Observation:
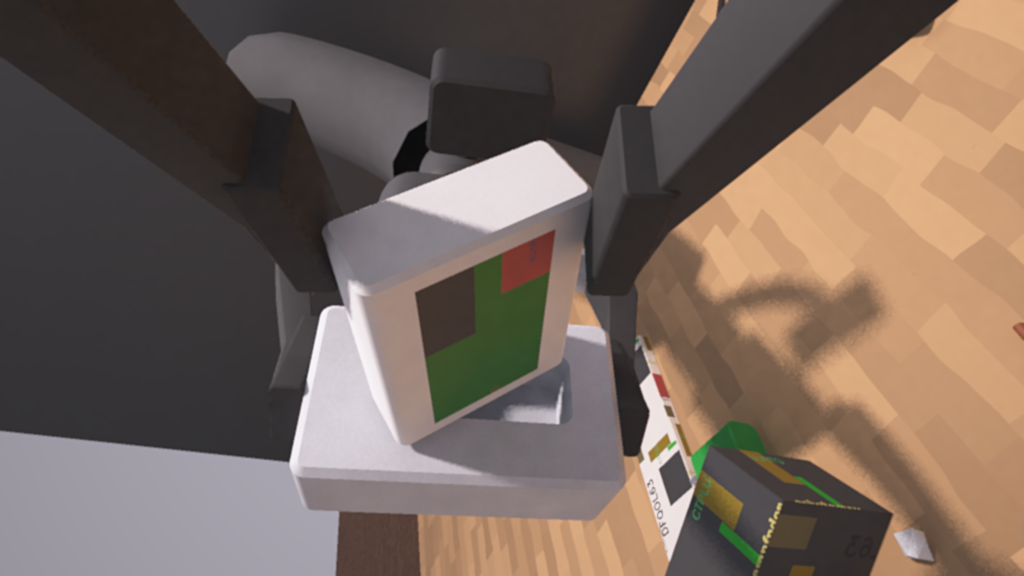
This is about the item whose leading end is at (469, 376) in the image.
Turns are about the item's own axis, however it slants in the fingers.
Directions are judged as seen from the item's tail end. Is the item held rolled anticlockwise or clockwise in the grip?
Anticlockwise

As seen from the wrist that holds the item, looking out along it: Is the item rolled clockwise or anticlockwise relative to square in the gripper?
Anticlockwise

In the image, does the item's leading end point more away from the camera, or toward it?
Away

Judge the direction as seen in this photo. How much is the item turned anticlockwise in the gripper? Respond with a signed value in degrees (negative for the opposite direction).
31

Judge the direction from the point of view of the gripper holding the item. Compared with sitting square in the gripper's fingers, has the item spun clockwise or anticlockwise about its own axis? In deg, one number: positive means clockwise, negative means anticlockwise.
-31
